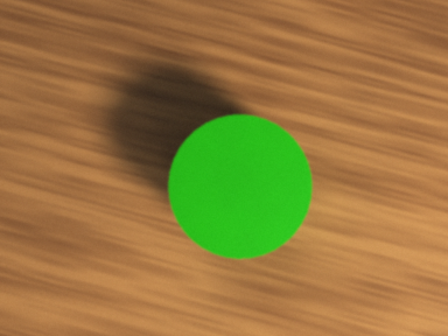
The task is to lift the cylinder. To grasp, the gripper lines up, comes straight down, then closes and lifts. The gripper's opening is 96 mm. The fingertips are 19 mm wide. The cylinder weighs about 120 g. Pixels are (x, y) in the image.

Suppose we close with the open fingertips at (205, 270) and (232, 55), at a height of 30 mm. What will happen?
It's held firmly, and lifts cleanly.
